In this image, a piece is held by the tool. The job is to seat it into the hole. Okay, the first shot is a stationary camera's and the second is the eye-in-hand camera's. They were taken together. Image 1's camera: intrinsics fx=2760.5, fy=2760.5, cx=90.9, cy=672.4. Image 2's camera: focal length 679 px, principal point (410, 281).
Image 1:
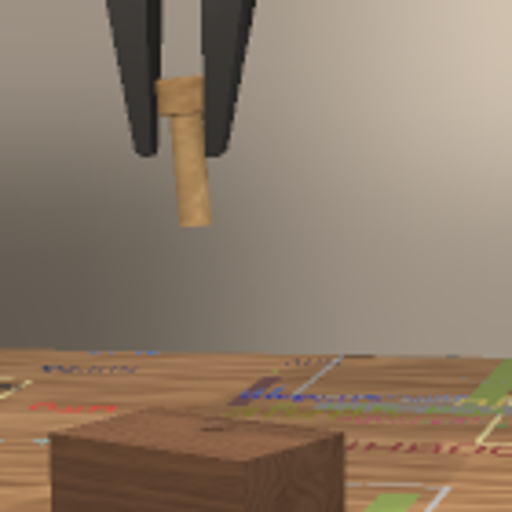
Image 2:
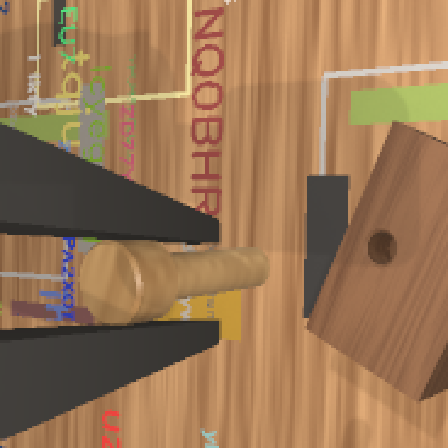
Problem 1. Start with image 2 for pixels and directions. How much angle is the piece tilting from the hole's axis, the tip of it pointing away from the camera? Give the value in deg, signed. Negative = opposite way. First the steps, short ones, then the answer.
If it were straight, the piece would be seen about 38° from end-on
It's seen about 39° from end-on
Its rear end leans 39 - 38 = 1° away from the camera, so its tip points toward the camera
=> -1

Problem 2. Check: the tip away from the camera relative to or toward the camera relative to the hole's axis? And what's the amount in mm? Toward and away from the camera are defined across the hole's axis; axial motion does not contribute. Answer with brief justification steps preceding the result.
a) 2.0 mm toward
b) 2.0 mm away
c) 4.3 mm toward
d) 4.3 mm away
Image 2: tip at (253, 266), hole at (379, 248)
Image 1: tip at (195, 224), hole at (215, 427)
Let g be the gap along the axis, d the offset away from image 2's camera, and s the offset downward in image 2
s ≈ 3.8 mm
In image 2 it looks 21.7 mm out along the axis: 0.47 g + 0.88 d - 0.02 s = 21.7
In image 1 it looks 42.3 mm out along the axis: 0.98 g + 0.19 d + 0.05 s = 42.3
Solving: g = 42.6 mm, d = 2.0 mm
=> b

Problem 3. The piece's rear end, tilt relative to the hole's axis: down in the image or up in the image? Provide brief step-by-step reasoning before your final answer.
Tip at (253, 266)
30 mm back along its center line: (109, 284)
If it were straight, that would be at (109, 269)
The difference has a component of 14.6 px down in the image
At about 7.58 px/mm, that's 14.6 / 7.58 = 1.9 mm
Its rear end leans asin(1.9 / 30) = 4° that way, so its tip points up in the image
=> Down

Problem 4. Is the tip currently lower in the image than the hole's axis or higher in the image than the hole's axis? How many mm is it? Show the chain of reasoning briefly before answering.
Tip at (253, 266), hole at (379, 248)
Gap along the axis ≈ 42.6 mm
Pushed straight in, it lands at (371, 264)
Its miss has a component of 16.6 px down in the image
Scale that way ≈ 4.41 px/mm
Offset = 16.6 / 4.41 = 3.8 mm
=> Lower, 3.8 mm
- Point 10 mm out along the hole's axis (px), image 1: (214, 380)
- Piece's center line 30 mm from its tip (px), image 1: (183, 79)
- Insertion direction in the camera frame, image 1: [0.04, 0.96, 0.28]
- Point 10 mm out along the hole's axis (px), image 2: (358, 247)
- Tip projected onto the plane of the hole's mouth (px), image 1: (200, 424)
